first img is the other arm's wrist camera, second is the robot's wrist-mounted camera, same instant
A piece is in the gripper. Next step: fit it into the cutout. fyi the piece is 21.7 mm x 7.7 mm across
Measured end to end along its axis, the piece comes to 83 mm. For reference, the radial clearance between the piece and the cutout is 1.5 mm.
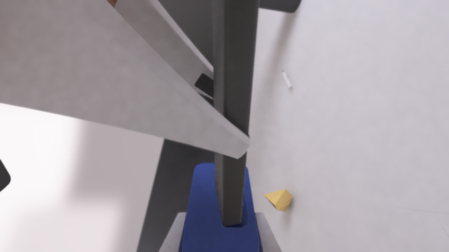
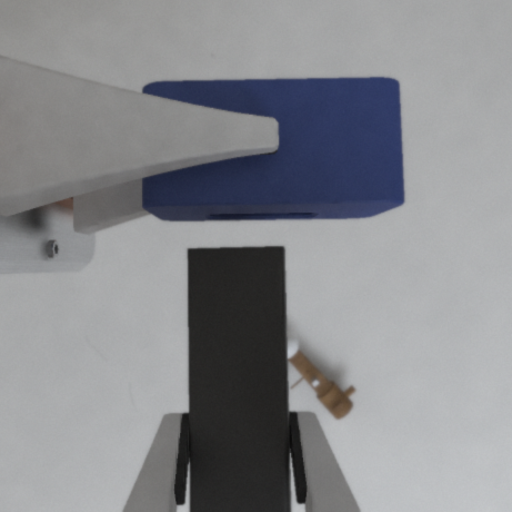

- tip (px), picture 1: [227, 201]
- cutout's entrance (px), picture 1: [232, 202]
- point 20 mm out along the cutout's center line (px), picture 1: [234, 169]
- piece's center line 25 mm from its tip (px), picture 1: [228, 155]
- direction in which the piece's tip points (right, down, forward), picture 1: [-0.01, 0.86, 0.51]
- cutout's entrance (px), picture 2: [261, 216]
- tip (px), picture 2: [236, 247]
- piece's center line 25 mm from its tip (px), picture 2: [238, 359]
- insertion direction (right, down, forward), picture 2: [-0.01, -1.00, 0.08]
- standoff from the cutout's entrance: 7.4 mm
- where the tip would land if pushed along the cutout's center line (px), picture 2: [236, 215]
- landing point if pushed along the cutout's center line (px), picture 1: [226, 213]
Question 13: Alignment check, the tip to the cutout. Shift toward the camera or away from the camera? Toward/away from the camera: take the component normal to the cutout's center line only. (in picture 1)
away
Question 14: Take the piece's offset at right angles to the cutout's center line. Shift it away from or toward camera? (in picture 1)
Away
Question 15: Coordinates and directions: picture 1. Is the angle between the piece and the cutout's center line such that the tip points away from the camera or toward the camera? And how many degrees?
0°
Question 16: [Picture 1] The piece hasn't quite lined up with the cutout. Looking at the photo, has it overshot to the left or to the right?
It has overshot to the left.
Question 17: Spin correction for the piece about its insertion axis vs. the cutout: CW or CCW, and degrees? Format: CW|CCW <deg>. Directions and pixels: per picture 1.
CW 9
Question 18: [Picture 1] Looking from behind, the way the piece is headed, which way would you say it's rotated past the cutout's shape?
Counterclockwise.
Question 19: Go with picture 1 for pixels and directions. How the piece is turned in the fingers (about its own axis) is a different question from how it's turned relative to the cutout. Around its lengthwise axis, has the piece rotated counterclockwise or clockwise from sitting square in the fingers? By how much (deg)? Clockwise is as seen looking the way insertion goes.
counterclockwise, 9°
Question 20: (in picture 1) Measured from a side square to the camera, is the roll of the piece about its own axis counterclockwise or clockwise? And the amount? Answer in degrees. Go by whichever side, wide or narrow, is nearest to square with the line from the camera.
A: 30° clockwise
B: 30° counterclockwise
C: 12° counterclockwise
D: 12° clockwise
C
